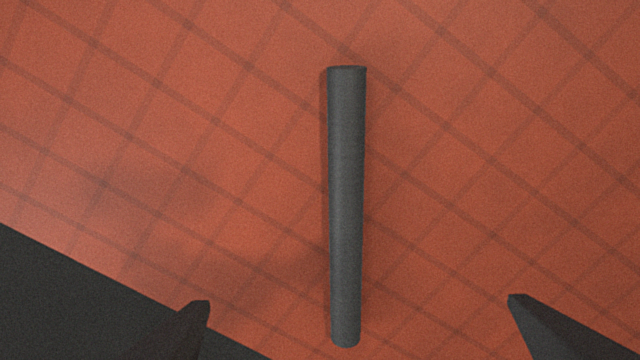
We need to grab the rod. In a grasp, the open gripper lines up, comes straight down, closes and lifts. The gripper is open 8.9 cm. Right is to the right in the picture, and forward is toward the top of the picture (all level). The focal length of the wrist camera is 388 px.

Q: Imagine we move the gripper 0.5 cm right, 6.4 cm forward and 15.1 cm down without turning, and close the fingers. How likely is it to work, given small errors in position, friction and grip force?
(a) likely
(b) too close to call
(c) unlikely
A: c

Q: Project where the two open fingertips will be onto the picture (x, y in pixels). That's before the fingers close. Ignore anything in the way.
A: (271, 46) and (420, 43)

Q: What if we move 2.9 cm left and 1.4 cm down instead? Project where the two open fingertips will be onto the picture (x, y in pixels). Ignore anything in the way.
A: (133, 275) and (400, 269)

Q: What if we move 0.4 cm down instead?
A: (213, 295) and (501, 289)

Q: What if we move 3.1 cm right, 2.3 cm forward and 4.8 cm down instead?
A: (314, 173) and (541, 168)

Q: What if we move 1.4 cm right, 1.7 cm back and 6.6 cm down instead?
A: (279, 239) and (467, 235)

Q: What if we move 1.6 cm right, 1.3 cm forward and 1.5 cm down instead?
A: (268, 241) and (545, 235)

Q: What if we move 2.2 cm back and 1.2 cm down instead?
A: (225, 332) and (480, 327)

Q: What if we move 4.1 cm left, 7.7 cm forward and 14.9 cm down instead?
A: (192, 24) and (345, 20)

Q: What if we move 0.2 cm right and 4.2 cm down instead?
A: (241, 233) and (464, 228)
